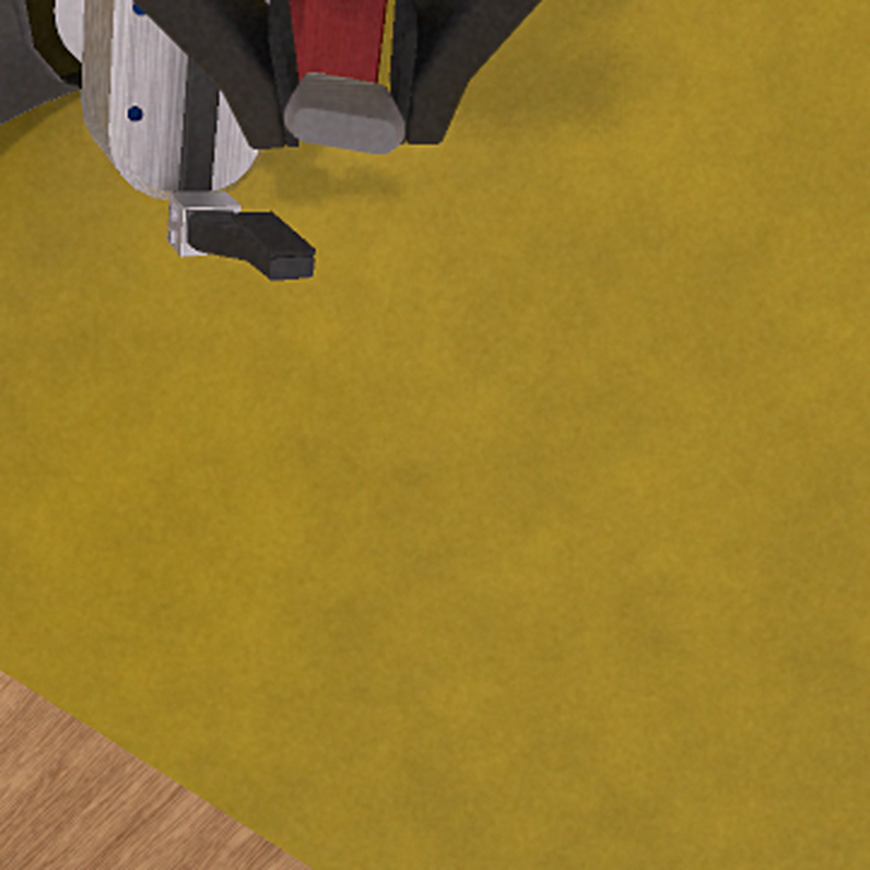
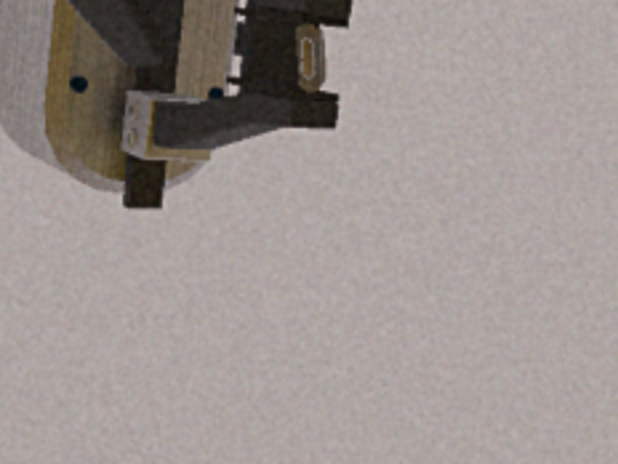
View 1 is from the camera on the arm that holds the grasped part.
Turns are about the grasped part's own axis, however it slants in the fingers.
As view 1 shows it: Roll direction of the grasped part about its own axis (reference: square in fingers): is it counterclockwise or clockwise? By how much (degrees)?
11° clockwise
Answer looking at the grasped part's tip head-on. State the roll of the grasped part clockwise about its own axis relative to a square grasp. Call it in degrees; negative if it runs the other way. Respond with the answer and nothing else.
-11
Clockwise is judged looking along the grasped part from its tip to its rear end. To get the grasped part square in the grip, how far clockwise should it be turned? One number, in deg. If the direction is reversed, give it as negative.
11
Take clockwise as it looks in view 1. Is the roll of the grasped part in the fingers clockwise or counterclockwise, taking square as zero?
clockwise
